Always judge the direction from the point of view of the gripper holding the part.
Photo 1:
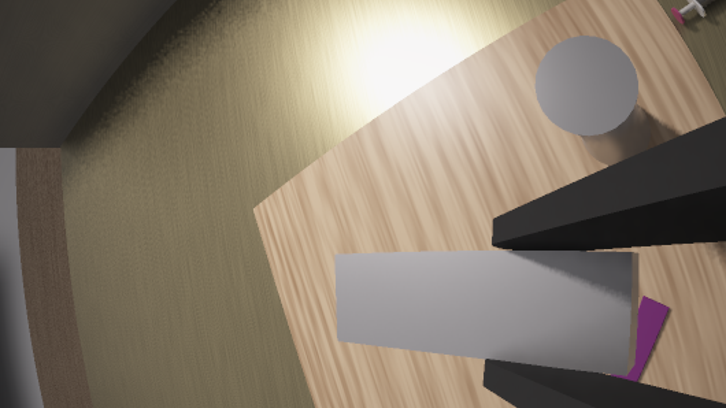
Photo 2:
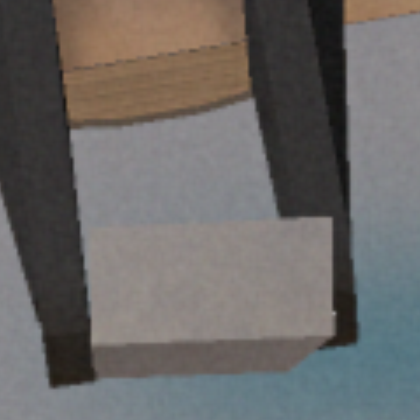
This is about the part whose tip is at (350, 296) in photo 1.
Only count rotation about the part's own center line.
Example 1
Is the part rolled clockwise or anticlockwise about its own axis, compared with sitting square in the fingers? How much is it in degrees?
6 deg anticlockwise

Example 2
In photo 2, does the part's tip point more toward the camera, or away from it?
toward

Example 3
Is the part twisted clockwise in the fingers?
no
